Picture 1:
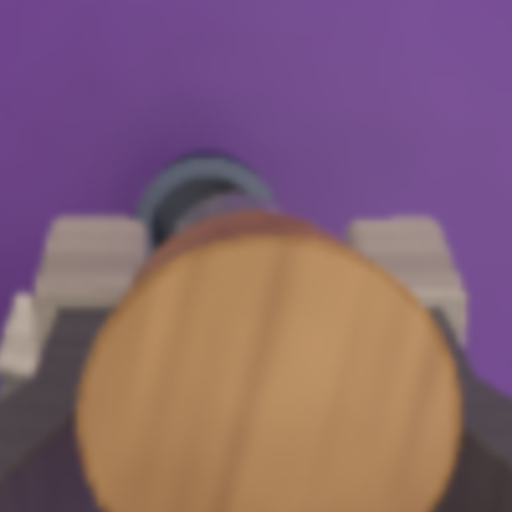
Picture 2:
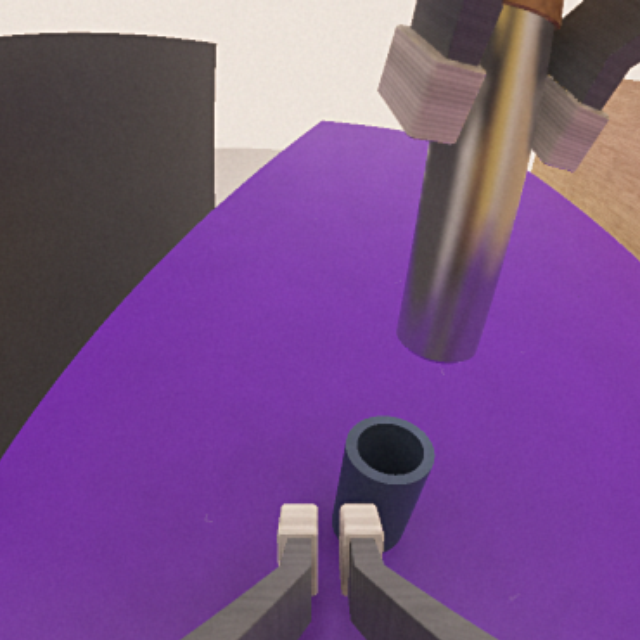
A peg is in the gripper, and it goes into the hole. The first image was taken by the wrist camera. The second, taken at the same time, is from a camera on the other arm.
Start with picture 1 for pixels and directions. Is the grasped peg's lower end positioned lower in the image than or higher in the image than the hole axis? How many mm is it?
0.3 mm lower

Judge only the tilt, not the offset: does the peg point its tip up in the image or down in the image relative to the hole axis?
down

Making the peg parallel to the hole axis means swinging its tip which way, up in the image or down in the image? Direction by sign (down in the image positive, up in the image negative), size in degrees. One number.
-2
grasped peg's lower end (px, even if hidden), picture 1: (235,259)
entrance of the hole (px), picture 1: (207,231)
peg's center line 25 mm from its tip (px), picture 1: (239,277)
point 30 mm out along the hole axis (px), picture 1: (207,251)
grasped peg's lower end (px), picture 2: (435,343)
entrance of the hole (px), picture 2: (390,448)
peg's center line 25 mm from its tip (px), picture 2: (458,250)
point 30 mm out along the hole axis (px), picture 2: (412,370)
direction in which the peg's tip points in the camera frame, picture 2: [-0.07, 0.74, 0.66]
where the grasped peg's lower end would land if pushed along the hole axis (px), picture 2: (403,446)
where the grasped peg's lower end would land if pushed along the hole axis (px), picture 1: (230,233)

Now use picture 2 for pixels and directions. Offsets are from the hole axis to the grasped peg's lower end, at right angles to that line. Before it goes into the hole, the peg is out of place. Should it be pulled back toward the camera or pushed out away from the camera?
Pulled back
